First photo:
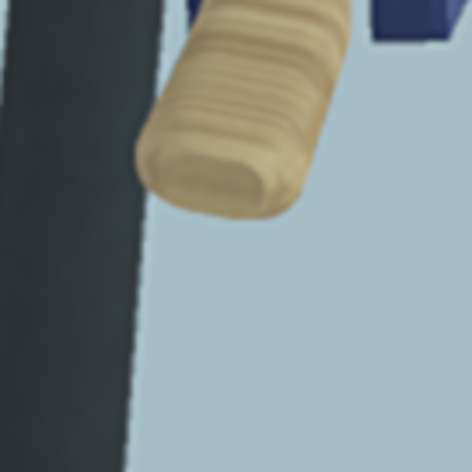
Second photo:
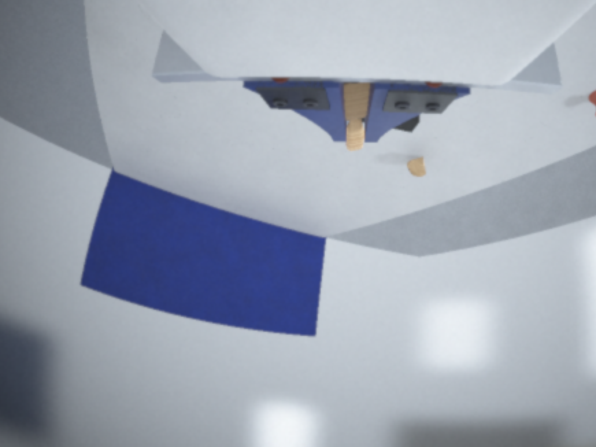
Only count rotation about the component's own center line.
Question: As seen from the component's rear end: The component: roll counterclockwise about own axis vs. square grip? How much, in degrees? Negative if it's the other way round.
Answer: 13
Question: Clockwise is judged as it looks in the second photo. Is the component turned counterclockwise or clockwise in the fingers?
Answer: Counterclockwise
